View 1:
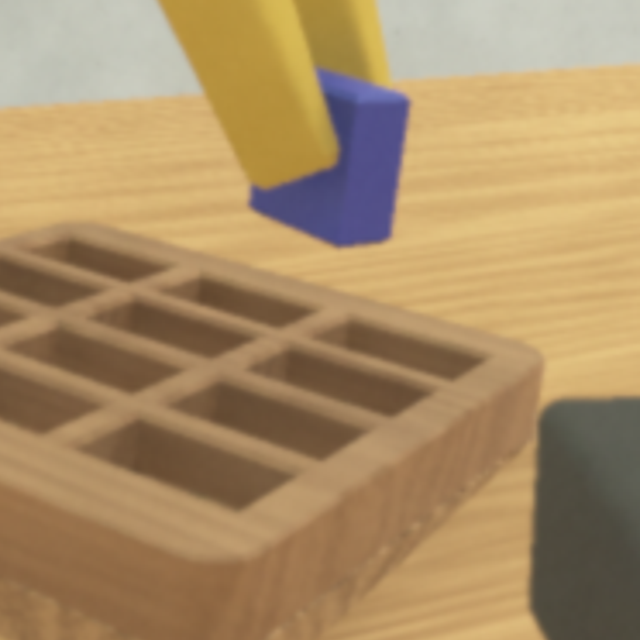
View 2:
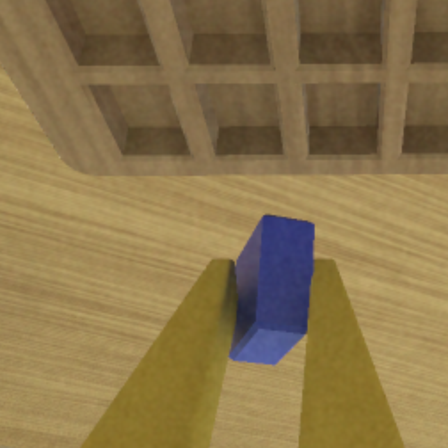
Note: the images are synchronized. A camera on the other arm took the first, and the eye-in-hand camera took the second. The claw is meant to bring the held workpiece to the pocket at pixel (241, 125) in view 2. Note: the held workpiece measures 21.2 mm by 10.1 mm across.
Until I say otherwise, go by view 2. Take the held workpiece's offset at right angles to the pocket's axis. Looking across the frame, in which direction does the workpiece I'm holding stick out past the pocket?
To the right.
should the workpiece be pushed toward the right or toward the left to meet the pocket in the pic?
toward the left
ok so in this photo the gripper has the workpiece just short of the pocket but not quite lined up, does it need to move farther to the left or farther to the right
farther to the left
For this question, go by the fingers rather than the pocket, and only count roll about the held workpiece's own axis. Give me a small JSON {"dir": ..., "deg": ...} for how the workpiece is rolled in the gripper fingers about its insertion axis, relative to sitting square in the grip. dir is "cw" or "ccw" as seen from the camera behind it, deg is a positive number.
{"dir": "cw", "deg": 21}
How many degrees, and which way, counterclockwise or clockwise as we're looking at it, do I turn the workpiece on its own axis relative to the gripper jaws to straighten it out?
21 degrees counterclockwise
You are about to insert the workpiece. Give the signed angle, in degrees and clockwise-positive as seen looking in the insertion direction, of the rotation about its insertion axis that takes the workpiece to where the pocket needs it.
-21°
